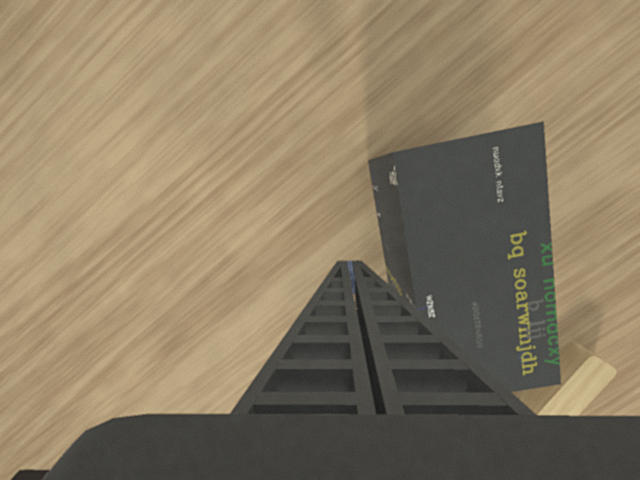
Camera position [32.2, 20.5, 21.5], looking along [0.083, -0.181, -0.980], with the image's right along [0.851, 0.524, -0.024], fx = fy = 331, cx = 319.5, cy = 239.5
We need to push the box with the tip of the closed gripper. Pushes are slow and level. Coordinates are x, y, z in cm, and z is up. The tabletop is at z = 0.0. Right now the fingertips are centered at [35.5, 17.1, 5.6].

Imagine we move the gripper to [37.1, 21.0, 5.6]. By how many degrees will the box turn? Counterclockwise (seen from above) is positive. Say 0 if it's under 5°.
-22

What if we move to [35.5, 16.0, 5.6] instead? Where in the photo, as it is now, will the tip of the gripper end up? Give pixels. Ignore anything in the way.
[337, 284]

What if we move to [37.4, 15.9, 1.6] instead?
[359, 281]

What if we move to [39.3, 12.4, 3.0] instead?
[356, 349]

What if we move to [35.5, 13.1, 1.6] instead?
[311, 300]

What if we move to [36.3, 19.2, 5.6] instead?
[385, 241]

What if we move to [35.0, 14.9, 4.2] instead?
[318, 288]
